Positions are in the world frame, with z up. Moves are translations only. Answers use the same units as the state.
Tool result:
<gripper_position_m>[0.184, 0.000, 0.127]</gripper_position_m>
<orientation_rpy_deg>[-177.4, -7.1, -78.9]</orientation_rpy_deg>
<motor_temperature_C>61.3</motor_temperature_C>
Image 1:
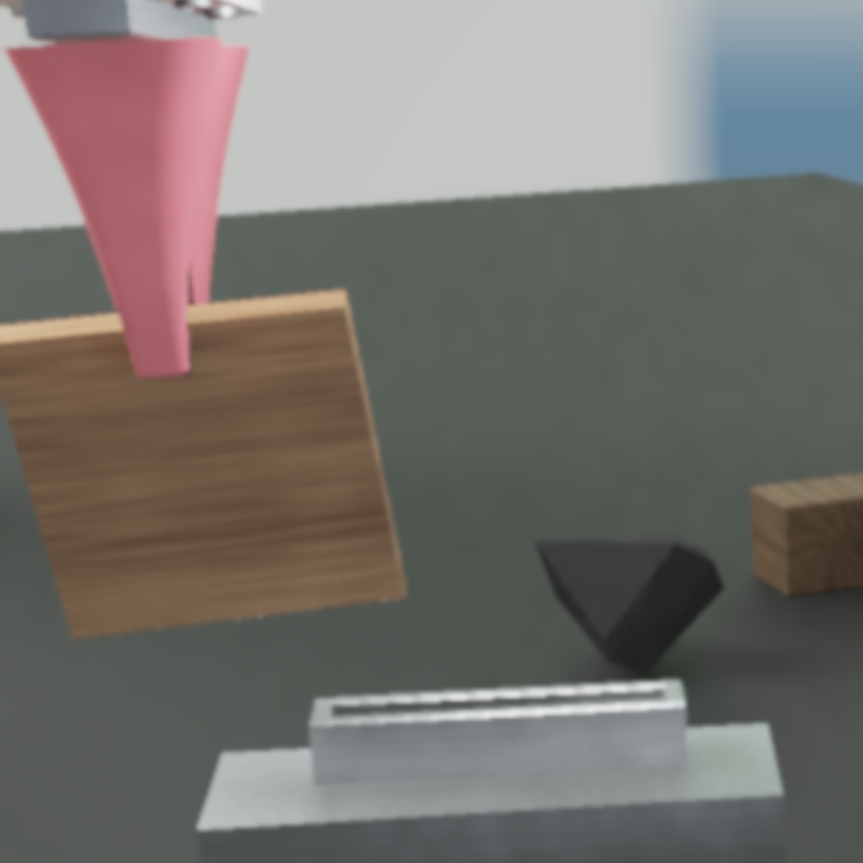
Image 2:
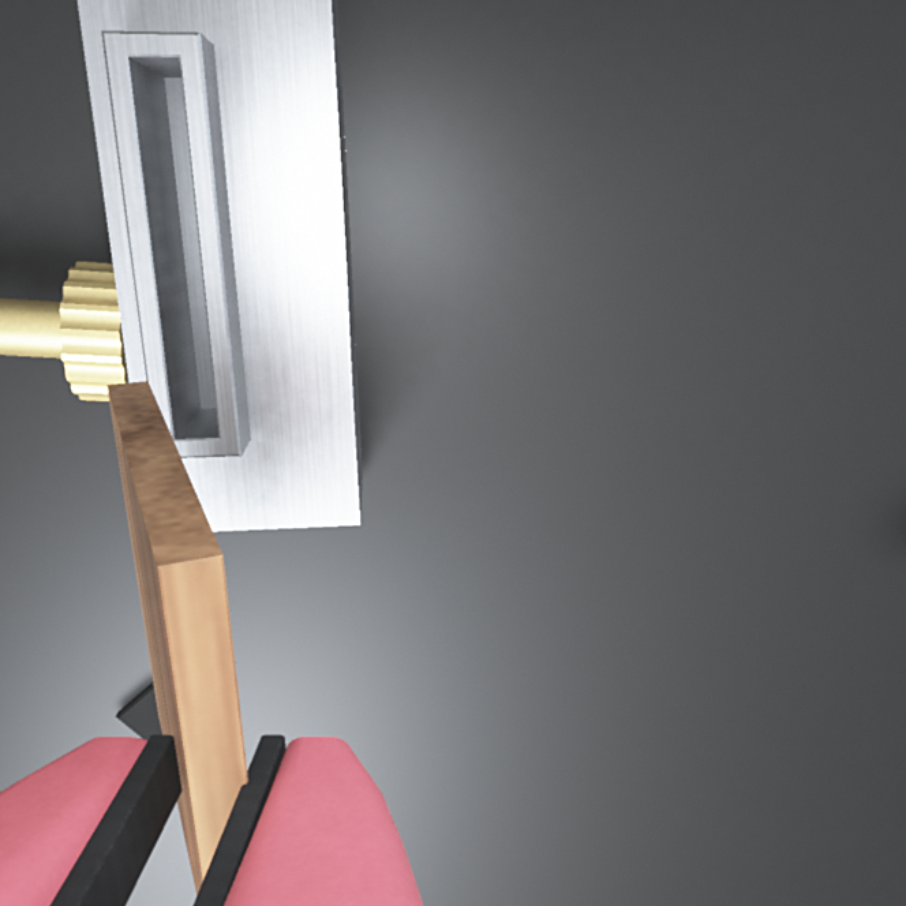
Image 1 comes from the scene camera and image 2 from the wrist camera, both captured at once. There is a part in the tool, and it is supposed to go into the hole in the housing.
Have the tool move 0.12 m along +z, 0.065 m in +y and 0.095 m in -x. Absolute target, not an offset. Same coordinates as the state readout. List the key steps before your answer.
Now at [0.184, 0.000, 0.127]
Move by [-0.095, 0.065, 0.120]
x: 0.184 - 0.095 = 0.089
y: 0.000 + 0.065 = 0.065
z: 0.127 + 0.120 = 0.247
Answer: [0.089, 0.065, 0.247]
